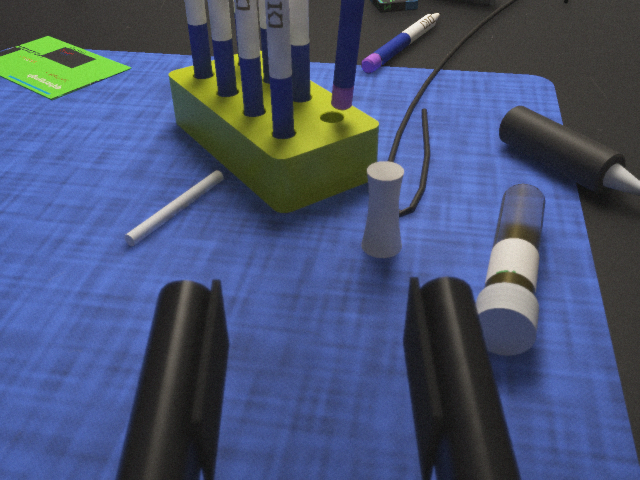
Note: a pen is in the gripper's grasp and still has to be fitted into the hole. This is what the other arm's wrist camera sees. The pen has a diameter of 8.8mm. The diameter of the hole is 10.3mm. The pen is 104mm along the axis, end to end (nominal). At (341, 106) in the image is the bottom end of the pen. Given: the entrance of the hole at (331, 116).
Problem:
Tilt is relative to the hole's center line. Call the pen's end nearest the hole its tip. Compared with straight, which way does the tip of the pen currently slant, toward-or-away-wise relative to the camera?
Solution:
Away from the camera
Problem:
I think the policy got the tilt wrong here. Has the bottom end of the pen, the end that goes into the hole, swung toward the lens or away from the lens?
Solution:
away
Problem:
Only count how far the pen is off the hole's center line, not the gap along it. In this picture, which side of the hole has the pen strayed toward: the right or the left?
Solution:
It has strayed toward the right.
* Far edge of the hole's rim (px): (332, 111)
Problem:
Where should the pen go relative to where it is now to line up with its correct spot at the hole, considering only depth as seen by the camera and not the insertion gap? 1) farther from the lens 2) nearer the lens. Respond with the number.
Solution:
1
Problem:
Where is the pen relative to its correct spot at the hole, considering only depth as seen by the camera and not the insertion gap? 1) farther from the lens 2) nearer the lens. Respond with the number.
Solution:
2
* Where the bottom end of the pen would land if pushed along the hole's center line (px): (341, 120)
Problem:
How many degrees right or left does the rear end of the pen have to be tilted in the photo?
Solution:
5.4° left.
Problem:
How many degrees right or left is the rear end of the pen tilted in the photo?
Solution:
5.4° right.
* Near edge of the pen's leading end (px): (341, 110)
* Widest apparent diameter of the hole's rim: 24 px
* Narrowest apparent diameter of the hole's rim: 11 px
